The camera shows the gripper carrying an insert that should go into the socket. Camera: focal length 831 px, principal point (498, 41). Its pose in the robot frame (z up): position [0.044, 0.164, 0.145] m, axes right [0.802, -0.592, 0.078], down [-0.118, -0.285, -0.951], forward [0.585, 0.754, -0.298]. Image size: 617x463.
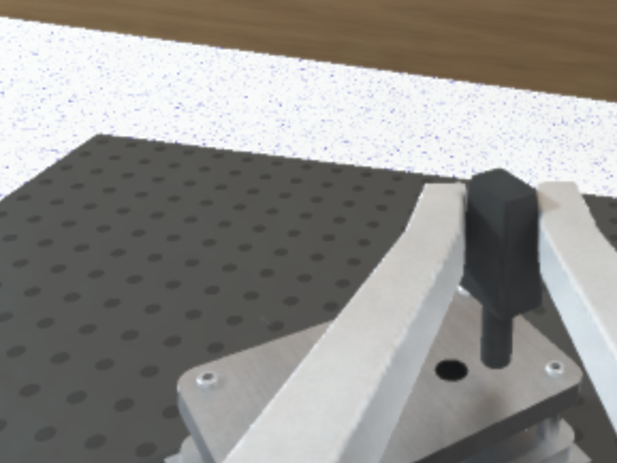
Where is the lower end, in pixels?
(495, 359)
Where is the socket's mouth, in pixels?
(451, 370)
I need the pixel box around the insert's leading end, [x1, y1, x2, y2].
[480, 349, 511, 369]
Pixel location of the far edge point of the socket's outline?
(452, 359)
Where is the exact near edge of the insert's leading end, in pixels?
(495, 369)
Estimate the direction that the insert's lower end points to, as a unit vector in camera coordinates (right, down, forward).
[-0.04, 0.95, 0.30]
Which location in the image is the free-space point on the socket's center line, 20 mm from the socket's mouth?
(457, 288)
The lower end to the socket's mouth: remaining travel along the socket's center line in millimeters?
6.0 mm
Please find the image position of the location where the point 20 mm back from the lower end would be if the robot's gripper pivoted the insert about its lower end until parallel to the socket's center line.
(503, 274)
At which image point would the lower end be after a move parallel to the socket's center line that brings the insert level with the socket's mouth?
(493, 383)
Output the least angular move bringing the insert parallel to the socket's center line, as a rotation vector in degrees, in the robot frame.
[1, 2, 0]
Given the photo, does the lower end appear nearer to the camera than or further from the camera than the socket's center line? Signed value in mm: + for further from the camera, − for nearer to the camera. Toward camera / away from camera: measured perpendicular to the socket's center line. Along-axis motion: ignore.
-3.0
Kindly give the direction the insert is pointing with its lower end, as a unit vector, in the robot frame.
[0.03, -0.02, -1.00]
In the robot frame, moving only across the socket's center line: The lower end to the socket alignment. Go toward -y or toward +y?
+y
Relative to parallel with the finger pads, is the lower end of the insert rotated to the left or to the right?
Left
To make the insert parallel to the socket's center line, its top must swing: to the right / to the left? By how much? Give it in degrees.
Right, 2 deg
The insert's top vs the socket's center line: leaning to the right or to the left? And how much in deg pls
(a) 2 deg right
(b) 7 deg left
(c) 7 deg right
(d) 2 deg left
d
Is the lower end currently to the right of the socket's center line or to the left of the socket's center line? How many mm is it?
Right, 9.0 mm
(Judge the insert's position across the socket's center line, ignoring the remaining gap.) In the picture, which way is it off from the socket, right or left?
right
